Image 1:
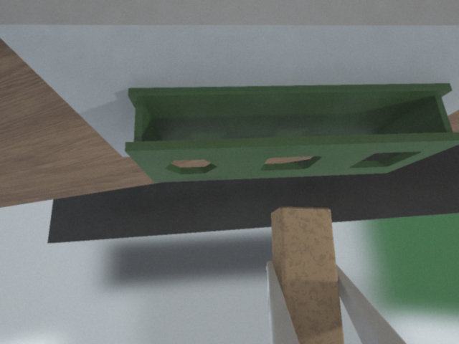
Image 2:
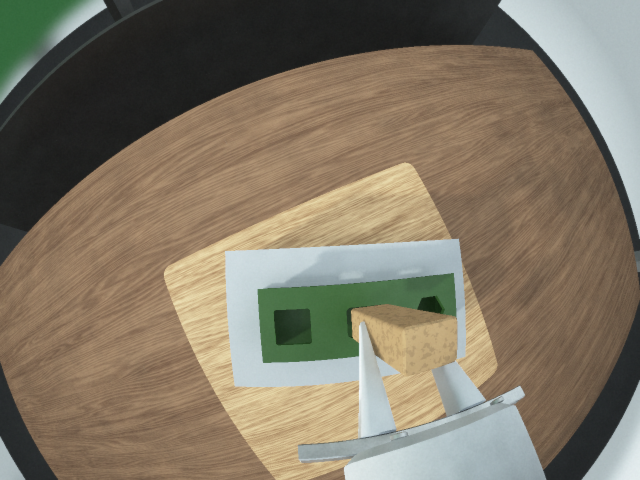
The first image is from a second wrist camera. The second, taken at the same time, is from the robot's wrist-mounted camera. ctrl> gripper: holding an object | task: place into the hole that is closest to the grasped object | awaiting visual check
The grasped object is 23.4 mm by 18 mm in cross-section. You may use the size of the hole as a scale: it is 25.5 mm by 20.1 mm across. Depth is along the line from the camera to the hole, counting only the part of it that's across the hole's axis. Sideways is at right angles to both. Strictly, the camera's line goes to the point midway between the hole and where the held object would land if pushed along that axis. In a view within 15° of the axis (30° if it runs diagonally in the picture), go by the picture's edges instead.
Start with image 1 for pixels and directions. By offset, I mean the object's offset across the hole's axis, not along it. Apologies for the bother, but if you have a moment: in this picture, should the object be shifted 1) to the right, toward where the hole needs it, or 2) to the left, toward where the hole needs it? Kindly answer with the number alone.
2

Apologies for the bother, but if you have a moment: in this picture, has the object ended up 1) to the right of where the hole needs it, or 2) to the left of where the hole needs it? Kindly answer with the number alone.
1

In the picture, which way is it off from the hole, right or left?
right

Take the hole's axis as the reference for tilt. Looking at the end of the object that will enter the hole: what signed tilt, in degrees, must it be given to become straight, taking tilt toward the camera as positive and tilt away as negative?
3°

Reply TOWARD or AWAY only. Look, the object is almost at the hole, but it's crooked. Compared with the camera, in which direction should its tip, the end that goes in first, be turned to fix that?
TOWARD

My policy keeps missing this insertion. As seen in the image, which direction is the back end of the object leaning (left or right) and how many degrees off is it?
Left, 4 degrees

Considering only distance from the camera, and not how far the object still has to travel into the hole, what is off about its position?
It is too far from the camera

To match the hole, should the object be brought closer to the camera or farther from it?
Closer

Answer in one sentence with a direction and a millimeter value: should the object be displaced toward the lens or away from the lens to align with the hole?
It should be displaced 4.1 mm toward the lens.
